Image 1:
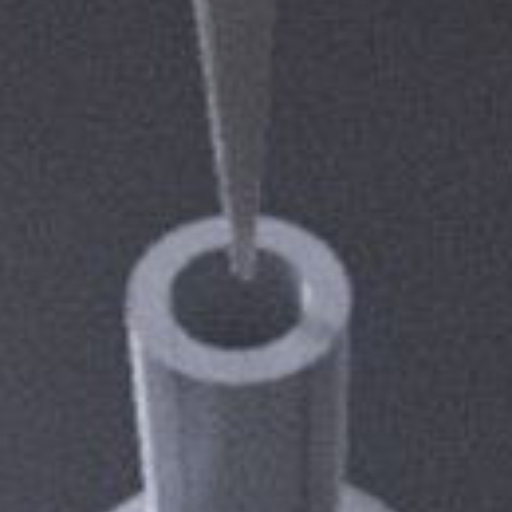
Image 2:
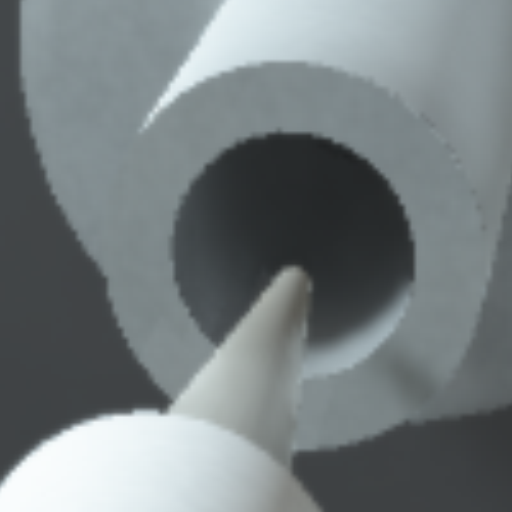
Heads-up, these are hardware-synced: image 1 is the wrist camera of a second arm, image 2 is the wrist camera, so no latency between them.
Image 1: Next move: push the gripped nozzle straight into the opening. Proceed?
Yes. It's lined up and straight, so push it straight in.
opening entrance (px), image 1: (238, 296)
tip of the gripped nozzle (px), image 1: (243, 273)
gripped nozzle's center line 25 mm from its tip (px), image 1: (235, 27)
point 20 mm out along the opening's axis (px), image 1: (231, 111)
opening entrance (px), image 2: (292, 254)
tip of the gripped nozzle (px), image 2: (294, 285)
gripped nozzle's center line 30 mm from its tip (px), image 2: (217, 469)
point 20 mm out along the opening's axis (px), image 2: (245, 366)
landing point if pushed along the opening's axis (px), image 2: (300, 268)
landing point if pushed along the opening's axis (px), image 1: (244, 300)
